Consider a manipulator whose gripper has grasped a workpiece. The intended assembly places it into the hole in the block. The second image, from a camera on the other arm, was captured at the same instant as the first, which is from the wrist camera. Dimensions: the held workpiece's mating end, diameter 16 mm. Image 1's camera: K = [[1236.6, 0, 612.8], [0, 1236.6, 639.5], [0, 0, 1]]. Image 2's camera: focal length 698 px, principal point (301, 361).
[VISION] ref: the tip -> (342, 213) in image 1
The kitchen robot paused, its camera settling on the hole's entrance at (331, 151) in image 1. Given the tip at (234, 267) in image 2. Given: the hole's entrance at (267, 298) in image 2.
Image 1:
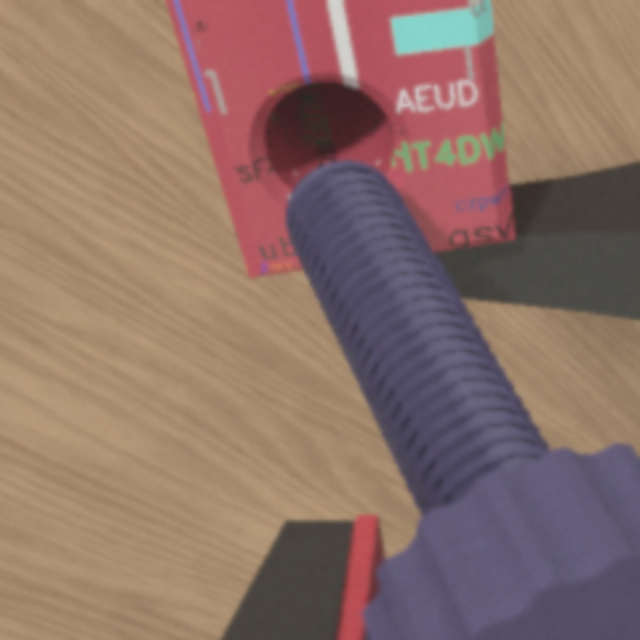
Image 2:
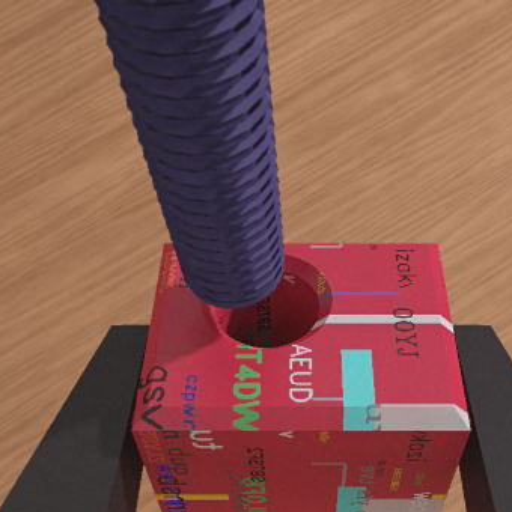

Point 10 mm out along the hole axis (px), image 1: (337, 192)
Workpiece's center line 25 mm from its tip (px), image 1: (400, 323)
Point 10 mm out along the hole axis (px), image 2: (264, 253)
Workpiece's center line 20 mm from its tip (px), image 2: (216, 180)
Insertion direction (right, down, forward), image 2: [0.00, 0.61, 0.79]
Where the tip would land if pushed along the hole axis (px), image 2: (237, 298)
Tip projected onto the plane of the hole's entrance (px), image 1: (337, 184)
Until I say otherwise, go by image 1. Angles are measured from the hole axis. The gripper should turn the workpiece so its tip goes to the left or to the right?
So the tip goes to the right.
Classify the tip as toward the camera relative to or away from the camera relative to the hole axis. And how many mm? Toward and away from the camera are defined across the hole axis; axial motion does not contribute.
4.8 mm away
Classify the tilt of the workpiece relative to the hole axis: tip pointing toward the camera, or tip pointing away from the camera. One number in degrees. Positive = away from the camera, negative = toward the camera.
-1
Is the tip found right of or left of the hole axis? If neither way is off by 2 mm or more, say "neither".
neither
